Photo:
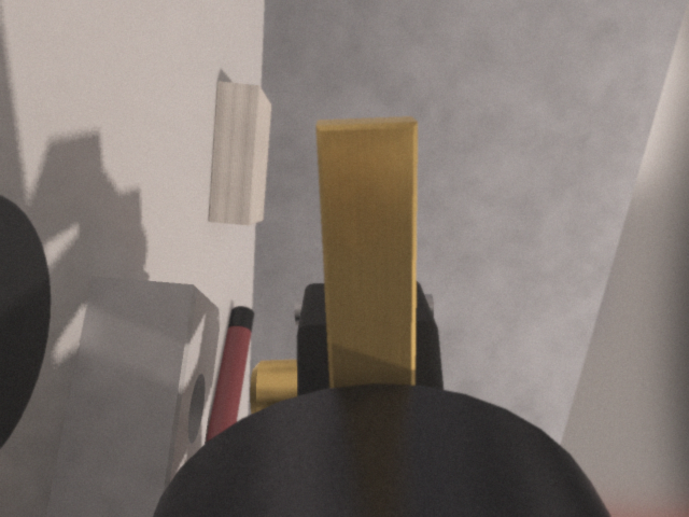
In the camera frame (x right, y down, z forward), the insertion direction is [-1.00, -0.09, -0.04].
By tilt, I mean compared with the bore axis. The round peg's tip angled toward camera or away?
away

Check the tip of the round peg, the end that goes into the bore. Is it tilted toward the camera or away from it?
Away from it

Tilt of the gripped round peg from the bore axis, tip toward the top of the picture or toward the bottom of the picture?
Down

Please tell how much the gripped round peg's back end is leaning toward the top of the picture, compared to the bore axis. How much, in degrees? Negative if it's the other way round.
6.3

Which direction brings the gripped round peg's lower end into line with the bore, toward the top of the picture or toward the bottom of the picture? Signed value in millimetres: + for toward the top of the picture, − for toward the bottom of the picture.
-4

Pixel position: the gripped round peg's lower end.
(254, 394)

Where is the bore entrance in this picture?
(197, 407)

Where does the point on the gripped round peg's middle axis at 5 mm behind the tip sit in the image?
(276, 393)

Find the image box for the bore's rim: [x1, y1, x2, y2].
[188, 373, 204, 443]

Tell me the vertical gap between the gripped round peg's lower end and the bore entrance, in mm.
12

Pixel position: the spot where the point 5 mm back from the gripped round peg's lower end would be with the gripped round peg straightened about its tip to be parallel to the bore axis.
(276, 395)

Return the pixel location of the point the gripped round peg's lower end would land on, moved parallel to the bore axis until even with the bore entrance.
(199, 389)
